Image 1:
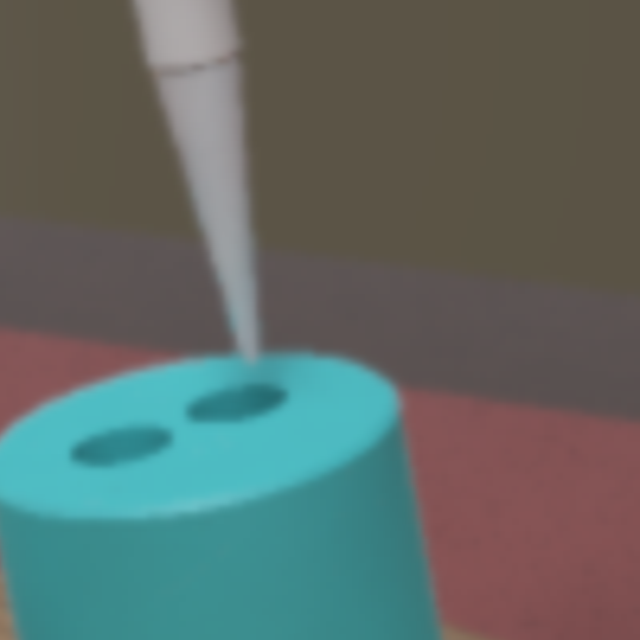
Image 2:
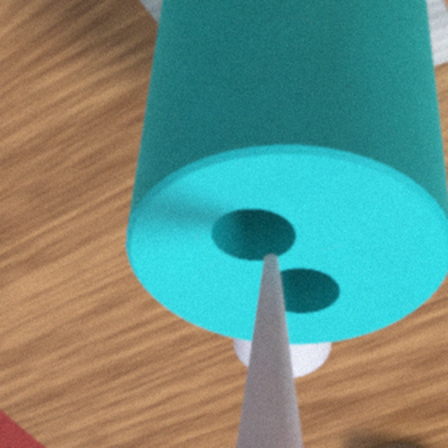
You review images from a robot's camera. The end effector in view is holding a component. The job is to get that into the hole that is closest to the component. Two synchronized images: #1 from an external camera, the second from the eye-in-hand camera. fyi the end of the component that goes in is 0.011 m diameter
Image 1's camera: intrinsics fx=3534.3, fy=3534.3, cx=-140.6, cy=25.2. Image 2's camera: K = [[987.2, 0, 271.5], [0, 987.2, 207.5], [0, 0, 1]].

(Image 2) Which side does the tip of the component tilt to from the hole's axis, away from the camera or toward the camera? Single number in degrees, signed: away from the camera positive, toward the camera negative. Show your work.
If it were straight, the component would be seen about 53° from end-on
It's seen about 53° from end-on
Its tail end leans 53 - 53 = 0°
=> 0
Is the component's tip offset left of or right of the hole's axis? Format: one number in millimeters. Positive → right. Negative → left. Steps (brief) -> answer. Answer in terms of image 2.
Tip at [271, 258], hole at [253, 235]
Gap along the axis ≈ 6.9 mm
Pushed straight in, it lands at [272, 223]
Its miss has a component of 18.3 px right
Scale that way ≈ 6.21 px/mm
Offset = 18.3 / 6.21 = 2.9 mm
=> +2.9
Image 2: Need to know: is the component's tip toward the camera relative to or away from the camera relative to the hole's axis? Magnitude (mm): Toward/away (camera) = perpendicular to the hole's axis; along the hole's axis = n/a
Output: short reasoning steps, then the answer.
Image 2: tip at [271, 258], hole at [253, 235]
Image 1: tip at [251, 357], hole at [236, 404]
Let g be the gap along the axis, d the offset away from image 2's camera, and s the offset to the right in image 2
s ≈ 3.0 mm
In image 2 it looks 3.4 mm out along the axis: 0.79 g + 0.61 d - 0.01 s = 3.4
In image 1 it looks 3.2 mm across the axis (right is positive): -1.0 d - 0.03 s = 3.2
Solving: g = 6.9 mm, d = -3.3 mm
=> toward, 3.3 mm
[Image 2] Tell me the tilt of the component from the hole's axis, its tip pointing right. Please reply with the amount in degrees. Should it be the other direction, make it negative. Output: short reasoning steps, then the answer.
Tip at [271, 258]
30 mm back along its center line: [269, 435]
If it were straight, that would be at [264, 435]
The difference has a component of 4.9 px right
At about 7.35 px/mm, that's 4.9 / 7.35 = 0.7 mm
Its tail end leans asin(0.7 / 30) = 1° that way, so its tip points left
=> -1
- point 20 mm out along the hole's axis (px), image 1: [208, 260]
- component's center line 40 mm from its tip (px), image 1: [195, 65]
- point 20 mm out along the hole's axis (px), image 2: [248, 341]
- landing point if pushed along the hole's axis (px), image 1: [261, 407]
